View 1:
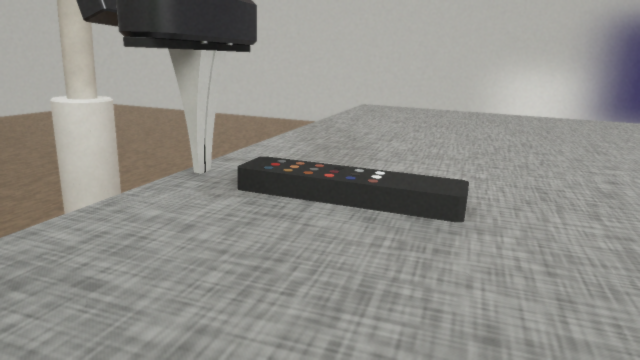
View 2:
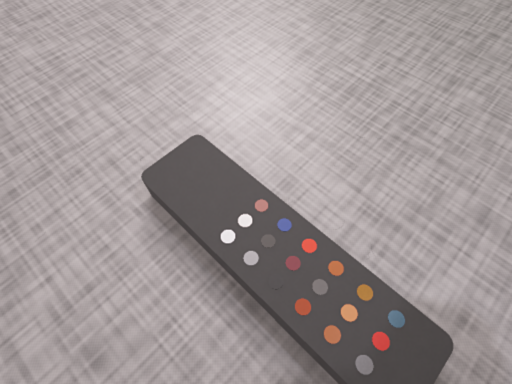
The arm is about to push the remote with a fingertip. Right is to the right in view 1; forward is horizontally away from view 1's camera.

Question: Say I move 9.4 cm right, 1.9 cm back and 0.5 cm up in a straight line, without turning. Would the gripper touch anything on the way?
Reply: Yes
